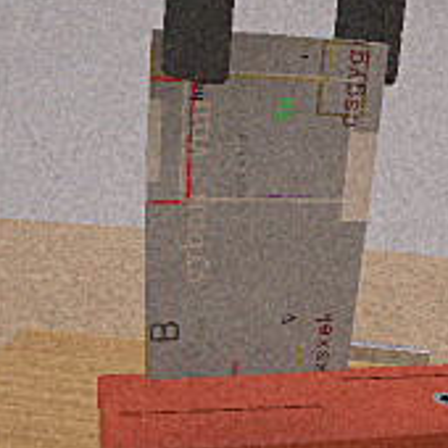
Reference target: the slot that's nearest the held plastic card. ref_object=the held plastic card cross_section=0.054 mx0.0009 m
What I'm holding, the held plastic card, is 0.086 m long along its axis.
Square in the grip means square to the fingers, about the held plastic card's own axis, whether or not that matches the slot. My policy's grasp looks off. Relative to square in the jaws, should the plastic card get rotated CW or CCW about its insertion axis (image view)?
CCW
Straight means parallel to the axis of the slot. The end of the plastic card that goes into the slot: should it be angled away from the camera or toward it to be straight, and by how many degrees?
Toward the camera, 5.8°
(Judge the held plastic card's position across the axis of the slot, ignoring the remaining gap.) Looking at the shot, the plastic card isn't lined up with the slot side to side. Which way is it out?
Right
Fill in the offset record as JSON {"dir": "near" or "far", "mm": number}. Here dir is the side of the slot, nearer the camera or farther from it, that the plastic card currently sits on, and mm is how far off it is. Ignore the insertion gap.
{"dir": "far", "mm": 2.5}
